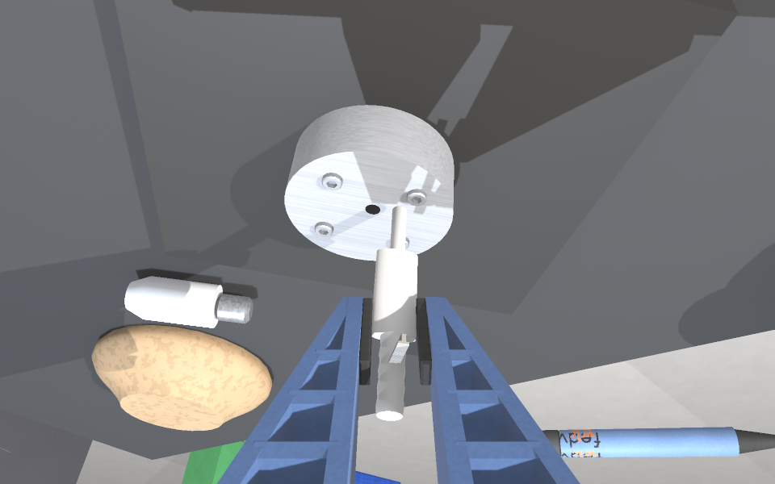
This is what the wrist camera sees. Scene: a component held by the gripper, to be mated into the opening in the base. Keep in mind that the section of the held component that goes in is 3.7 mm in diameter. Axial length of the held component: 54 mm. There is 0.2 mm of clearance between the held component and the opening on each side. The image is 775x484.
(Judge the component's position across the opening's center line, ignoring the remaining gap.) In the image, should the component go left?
Yes

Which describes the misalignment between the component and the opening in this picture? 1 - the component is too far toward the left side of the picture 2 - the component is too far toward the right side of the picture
2

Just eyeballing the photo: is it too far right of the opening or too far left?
It's too far right.

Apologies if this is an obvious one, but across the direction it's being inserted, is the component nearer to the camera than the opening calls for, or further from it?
nearer

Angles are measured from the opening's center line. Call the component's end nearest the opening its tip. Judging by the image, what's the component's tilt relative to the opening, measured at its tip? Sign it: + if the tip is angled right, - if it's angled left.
-2°

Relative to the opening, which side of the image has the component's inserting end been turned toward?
Left

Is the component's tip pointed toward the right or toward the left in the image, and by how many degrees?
Toward the left, 2°
